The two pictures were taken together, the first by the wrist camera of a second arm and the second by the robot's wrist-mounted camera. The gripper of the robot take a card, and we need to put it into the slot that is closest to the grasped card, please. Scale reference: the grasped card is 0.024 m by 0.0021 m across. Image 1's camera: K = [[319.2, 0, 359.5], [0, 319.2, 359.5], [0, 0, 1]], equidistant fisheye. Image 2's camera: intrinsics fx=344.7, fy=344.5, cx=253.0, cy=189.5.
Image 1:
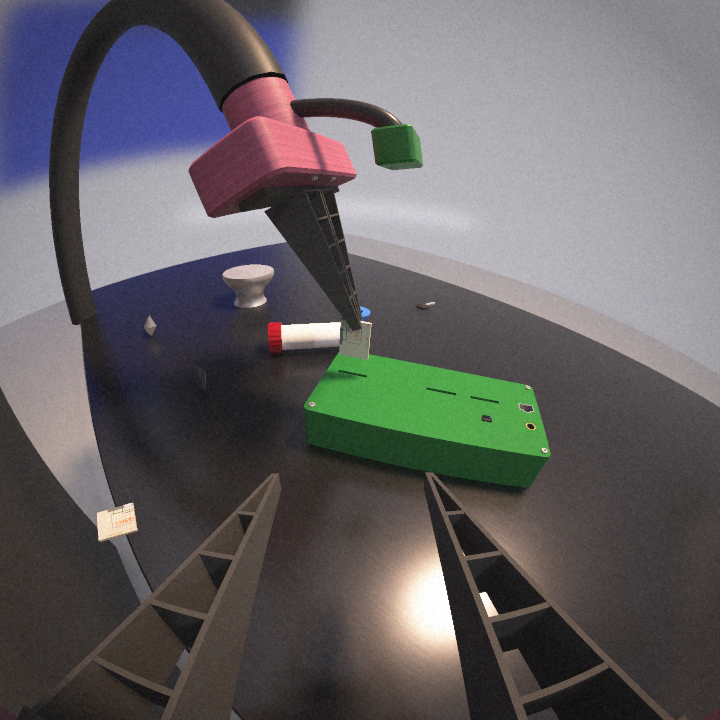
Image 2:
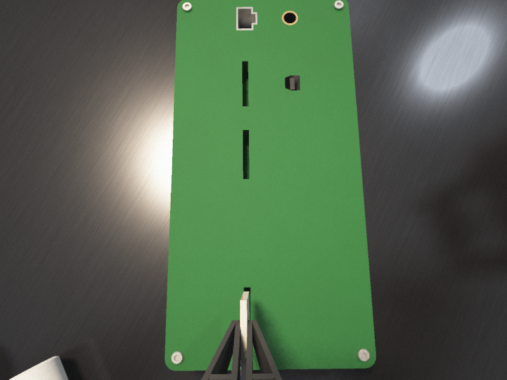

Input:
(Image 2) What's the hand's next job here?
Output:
It's lined up and straight, so push it straight in.
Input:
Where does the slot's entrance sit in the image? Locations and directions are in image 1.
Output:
[352, 373]
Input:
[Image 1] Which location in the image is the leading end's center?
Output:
[353, 356]
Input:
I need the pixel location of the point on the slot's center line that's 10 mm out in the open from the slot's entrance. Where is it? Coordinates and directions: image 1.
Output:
[353, 363]
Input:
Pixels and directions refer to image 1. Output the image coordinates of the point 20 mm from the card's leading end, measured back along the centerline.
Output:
[355, 334]
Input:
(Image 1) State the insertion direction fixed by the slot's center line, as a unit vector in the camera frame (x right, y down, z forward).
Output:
[-0.06, 0.85, 0.52]
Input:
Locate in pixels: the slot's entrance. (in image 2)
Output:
[247, 316]
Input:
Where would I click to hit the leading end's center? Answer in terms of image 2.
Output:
[246, 322]
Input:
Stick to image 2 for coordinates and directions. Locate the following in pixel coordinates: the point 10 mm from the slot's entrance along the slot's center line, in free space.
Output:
[247, 320]
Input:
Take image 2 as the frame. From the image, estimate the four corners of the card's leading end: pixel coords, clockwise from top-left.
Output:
[243, 291], [249, 291], [249, 355], [244, 355]
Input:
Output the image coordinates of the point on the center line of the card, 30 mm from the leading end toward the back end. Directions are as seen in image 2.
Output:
[244, 340]
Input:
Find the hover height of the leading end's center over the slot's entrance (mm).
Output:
16.4 mm
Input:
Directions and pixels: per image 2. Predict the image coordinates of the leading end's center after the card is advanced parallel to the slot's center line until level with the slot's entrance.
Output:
[247, 316]
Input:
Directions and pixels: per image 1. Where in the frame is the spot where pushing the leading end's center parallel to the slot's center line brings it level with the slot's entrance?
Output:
[352, 373]
